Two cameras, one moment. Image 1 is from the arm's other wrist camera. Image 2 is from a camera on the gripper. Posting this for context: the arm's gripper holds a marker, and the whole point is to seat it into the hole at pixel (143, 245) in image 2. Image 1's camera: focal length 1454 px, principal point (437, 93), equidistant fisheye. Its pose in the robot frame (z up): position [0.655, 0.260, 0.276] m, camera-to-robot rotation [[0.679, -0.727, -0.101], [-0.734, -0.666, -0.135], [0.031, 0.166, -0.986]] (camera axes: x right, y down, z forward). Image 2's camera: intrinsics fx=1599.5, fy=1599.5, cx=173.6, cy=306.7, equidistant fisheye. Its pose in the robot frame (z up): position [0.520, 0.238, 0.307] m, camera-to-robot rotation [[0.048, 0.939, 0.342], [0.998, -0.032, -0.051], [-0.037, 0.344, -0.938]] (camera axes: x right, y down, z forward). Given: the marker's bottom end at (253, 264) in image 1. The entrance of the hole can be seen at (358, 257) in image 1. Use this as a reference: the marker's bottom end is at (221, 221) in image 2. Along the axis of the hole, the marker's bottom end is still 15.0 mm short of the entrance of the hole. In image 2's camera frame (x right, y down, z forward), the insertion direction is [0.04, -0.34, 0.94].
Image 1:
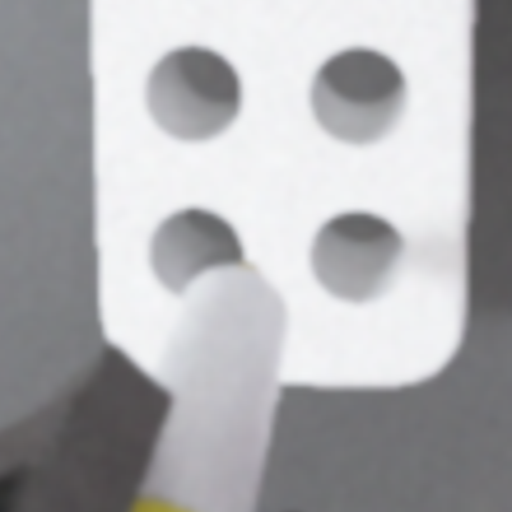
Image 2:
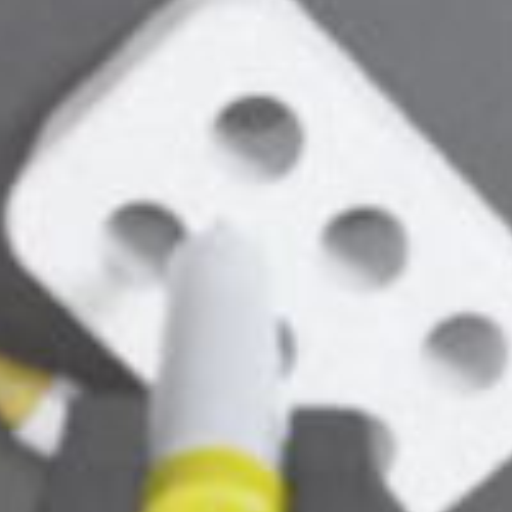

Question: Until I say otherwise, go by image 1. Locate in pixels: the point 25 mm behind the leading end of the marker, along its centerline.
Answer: (236, 315)
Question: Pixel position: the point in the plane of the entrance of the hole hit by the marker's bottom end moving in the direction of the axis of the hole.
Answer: (261, 238)
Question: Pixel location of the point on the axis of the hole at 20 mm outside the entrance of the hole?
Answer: (355, 294)
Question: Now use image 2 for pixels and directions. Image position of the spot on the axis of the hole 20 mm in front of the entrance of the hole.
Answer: (136, 283)
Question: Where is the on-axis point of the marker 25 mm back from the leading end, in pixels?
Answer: (219, 272)
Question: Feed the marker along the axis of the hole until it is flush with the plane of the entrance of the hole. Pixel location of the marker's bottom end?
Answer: (222, 195)
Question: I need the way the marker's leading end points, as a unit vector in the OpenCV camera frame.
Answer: [0.04, -0.34, 0.94]
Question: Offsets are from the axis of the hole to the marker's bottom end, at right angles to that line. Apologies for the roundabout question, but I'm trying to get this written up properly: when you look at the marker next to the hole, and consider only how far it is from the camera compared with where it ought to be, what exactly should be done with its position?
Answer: Move it farther from the camera
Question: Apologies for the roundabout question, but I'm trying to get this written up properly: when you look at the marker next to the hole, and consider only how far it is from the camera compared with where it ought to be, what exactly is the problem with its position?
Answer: It's too close to the camera
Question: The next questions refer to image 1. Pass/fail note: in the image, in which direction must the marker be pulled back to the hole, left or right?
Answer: Right
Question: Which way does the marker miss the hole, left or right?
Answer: left
